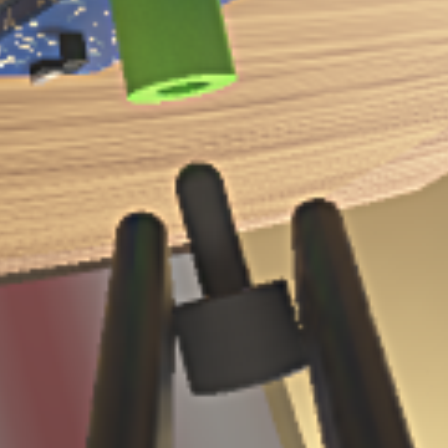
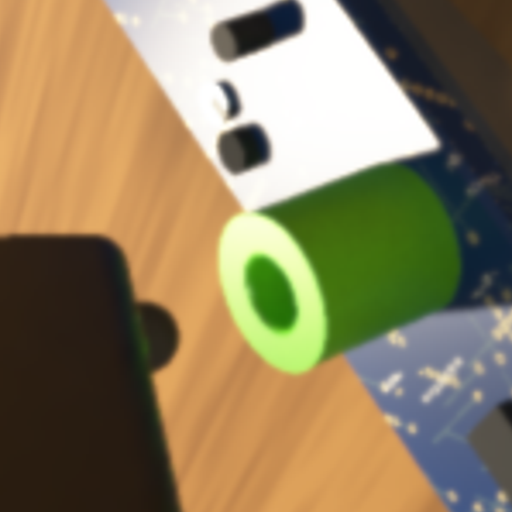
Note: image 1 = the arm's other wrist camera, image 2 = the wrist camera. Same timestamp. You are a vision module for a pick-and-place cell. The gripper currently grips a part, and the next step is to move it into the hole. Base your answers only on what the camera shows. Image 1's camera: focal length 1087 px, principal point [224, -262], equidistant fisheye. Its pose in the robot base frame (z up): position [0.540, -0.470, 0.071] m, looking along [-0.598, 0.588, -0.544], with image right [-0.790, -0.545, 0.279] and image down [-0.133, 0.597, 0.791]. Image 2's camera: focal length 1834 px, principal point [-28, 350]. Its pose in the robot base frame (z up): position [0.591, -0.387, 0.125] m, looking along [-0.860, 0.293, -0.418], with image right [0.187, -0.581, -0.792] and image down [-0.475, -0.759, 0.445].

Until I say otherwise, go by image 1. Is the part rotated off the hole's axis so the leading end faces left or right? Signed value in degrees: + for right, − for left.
-2
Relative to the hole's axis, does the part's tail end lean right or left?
Right
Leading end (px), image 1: [193, 162]
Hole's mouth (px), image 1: [182, 88]
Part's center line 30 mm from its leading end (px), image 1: [246, 364]
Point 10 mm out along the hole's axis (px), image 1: [196, 156]
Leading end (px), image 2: [172, 323]
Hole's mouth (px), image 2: [270, 293]
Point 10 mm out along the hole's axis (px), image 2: [184, 329]
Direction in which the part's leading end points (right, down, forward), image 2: [0.85, -0.38, 0.36]
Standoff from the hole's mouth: 10.8 mm
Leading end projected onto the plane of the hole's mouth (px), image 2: [265, 285]
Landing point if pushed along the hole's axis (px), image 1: [178, 90]
